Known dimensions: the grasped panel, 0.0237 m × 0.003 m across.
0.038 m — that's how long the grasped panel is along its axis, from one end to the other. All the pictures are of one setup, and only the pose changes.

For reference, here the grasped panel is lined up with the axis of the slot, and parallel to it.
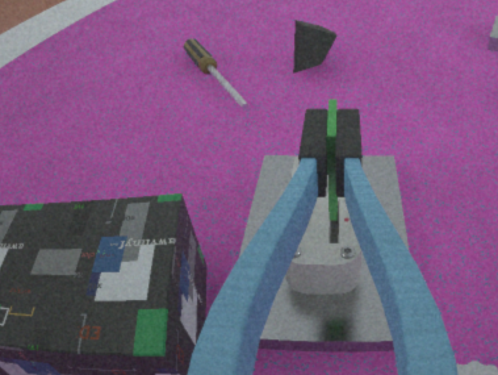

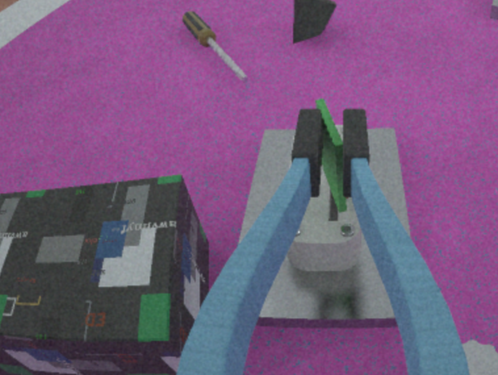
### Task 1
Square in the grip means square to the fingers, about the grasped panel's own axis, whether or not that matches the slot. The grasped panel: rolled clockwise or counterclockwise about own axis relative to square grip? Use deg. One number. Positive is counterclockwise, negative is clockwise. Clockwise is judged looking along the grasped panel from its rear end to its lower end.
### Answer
17.8

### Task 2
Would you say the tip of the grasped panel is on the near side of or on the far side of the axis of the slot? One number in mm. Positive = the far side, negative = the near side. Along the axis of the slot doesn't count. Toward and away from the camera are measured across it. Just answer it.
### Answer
0

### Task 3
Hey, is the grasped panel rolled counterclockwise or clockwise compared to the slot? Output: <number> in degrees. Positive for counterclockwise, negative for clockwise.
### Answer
17.6

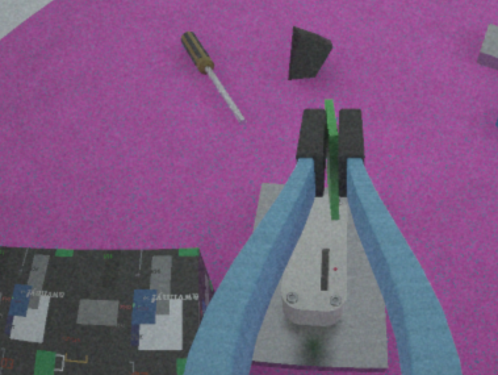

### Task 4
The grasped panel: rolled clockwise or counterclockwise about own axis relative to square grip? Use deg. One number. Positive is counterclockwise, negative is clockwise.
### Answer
5.7

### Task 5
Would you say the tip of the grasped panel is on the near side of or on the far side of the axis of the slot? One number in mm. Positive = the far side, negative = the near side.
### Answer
0

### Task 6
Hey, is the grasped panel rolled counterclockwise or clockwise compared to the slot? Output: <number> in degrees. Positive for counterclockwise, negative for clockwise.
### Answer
5.7

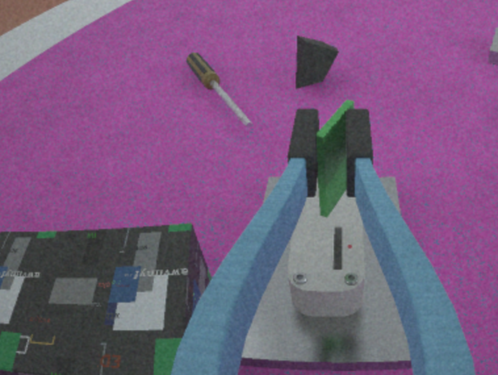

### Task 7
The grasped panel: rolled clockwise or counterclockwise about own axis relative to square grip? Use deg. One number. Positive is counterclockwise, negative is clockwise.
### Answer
-25.3

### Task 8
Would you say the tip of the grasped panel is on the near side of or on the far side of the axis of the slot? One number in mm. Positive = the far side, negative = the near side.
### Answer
4

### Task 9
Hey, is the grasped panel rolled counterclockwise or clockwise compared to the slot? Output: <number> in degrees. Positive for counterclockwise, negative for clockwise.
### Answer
-25.3

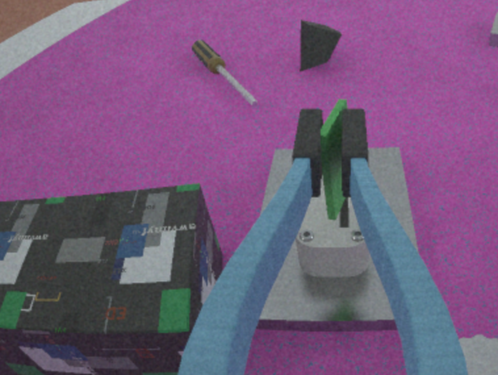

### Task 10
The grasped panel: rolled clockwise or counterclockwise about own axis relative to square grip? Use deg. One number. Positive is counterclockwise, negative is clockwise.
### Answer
-16.2

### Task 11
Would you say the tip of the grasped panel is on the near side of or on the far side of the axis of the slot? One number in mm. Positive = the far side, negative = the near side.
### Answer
-11

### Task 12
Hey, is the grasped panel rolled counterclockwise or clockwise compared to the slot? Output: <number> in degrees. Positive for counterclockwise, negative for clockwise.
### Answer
-16.2

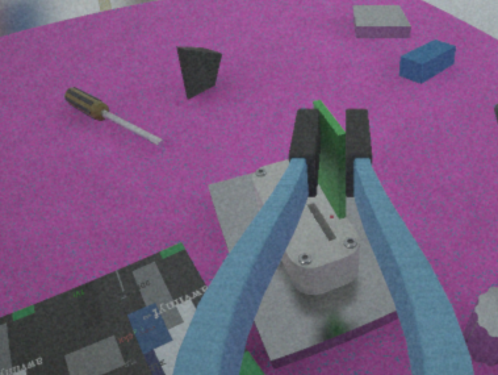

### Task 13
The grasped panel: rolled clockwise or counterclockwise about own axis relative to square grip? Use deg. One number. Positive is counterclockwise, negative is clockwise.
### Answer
23.1

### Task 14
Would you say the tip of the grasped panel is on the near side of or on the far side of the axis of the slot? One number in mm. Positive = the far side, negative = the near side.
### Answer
-10

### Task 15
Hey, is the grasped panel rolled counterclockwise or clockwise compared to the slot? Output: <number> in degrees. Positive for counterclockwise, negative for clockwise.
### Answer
-3.0

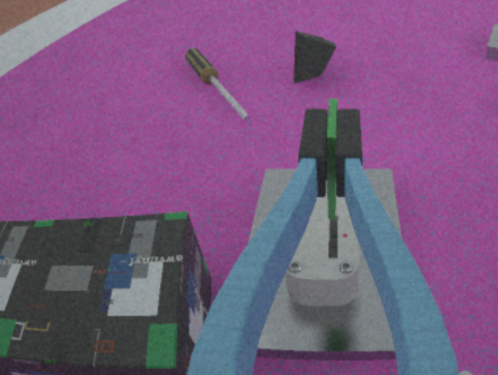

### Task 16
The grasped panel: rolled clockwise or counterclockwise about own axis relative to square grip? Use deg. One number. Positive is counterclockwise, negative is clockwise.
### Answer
0.0

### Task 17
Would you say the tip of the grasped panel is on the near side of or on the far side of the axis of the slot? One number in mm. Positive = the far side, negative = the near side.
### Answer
0

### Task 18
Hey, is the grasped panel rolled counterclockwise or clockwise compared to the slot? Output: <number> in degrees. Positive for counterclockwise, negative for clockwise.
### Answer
0.0

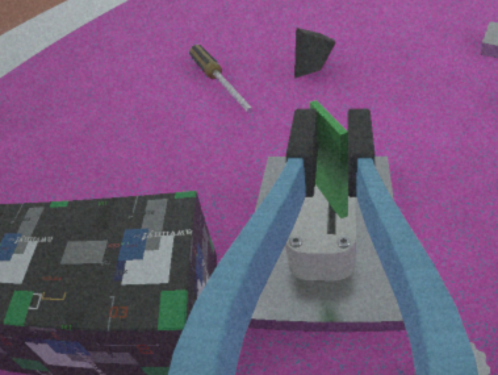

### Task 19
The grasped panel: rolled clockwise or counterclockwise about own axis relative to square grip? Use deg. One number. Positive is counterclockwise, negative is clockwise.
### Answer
28.4

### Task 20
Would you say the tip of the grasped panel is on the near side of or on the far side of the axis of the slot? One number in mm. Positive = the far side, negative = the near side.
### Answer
-16

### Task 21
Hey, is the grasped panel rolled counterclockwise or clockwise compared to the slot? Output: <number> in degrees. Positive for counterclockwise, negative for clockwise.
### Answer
28.4
